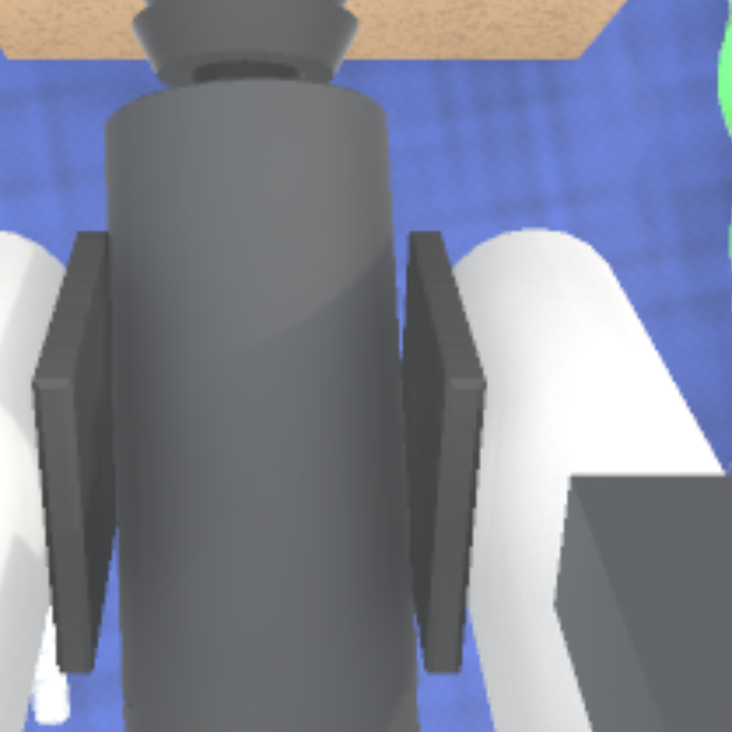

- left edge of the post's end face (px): (156, 75)
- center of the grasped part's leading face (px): (245, 124)

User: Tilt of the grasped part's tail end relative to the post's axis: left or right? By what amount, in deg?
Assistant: right, 2°

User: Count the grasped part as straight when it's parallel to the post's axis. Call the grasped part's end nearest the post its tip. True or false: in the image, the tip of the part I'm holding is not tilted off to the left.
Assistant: False
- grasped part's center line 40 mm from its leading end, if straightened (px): (245, 652)
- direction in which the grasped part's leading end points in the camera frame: [-0.04, -0.99, 0.12]

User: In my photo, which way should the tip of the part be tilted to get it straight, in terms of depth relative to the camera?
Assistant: Toward the camera

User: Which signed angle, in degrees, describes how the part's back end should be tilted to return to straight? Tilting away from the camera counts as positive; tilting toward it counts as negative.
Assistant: +4°

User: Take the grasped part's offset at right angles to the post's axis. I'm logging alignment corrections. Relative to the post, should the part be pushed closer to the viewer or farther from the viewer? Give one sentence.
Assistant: It should be pushed closer to the viewer.

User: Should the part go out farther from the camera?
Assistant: No
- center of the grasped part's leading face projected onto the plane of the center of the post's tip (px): (245, 85)
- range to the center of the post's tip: 10.5 cm
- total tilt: 5°
